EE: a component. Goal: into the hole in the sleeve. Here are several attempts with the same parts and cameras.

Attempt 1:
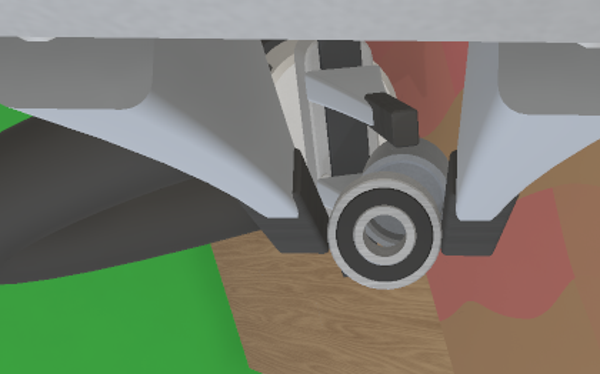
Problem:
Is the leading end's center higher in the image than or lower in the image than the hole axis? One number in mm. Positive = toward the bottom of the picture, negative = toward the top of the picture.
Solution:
-14.0
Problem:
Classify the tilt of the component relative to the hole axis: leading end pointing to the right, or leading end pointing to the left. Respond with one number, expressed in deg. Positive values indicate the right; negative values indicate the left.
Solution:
-3

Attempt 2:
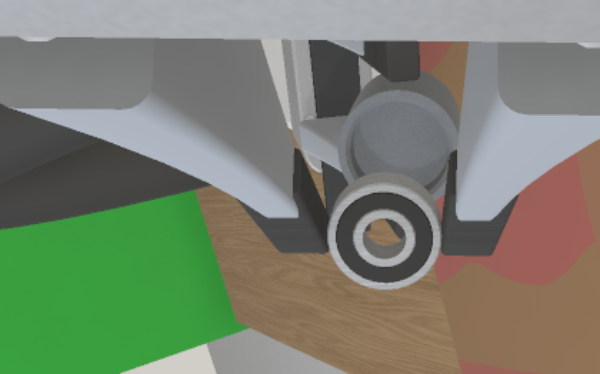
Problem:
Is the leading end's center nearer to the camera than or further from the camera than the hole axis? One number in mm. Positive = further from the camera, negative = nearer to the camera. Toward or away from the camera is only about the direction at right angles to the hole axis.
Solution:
5.4
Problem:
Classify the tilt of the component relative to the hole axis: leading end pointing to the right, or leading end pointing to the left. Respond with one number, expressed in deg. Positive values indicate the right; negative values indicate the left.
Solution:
-2
